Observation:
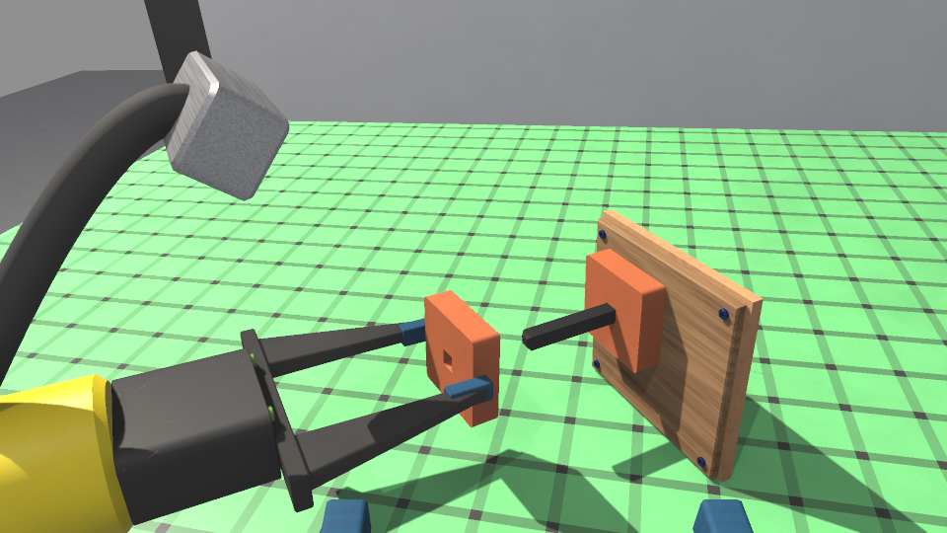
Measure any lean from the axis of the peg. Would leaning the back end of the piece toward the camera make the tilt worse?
Yes
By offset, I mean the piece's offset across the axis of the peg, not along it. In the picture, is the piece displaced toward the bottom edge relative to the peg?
No
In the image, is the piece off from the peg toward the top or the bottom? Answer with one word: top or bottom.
top
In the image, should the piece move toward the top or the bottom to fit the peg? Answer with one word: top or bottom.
bottom
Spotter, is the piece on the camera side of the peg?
No
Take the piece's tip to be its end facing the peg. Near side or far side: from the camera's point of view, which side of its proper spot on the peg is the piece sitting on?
Far side
